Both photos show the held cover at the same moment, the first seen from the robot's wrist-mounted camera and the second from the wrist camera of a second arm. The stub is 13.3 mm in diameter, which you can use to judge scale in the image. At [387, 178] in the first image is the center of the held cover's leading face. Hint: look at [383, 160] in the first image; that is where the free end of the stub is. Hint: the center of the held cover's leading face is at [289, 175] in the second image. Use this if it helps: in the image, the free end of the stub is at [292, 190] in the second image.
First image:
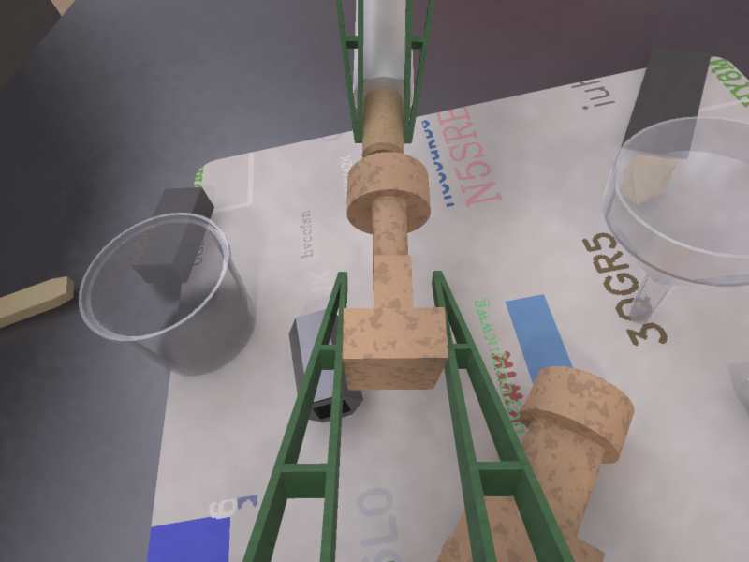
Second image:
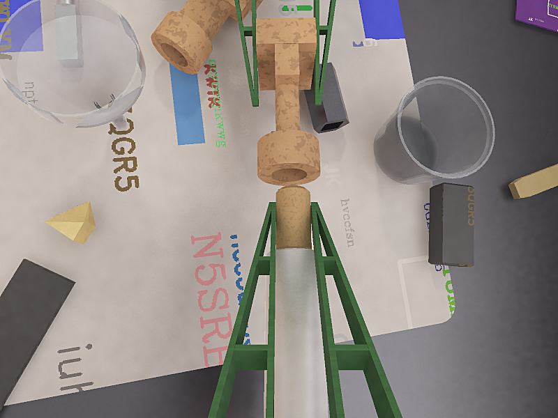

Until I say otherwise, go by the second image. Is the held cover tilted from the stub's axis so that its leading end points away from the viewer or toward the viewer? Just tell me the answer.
Away
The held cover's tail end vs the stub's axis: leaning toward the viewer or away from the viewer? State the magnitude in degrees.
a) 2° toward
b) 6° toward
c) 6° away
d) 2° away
a
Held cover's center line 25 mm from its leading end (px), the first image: [389, 248]
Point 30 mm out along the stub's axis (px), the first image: [382, 244]
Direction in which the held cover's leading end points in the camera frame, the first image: [-0.01, -0.90, 0.43]
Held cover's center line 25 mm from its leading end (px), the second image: [287, 119]
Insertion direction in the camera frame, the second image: [0.00, 0.95, -0.31]
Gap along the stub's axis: 6.5 mm
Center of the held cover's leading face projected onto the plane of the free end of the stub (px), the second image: [289, 190]
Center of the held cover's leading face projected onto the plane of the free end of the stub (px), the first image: [387, 161]
